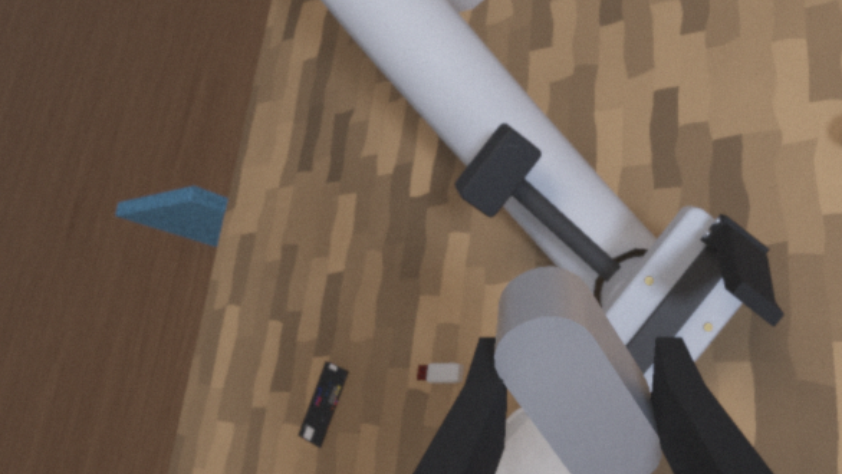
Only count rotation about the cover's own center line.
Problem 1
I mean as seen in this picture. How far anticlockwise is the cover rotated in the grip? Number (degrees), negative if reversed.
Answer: +29
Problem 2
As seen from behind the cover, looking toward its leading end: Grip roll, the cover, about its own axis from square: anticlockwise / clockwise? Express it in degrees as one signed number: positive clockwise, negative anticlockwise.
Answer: -29
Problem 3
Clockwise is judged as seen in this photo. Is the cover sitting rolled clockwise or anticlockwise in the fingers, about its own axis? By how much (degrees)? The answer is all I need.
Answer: anticlockwise, 29 deg
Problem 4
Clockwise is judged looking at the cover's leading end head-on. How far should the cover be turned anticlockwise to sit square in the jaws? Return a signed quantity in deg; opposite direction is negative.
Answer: +29
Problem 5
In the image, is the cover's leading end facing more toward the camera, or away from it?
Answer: away
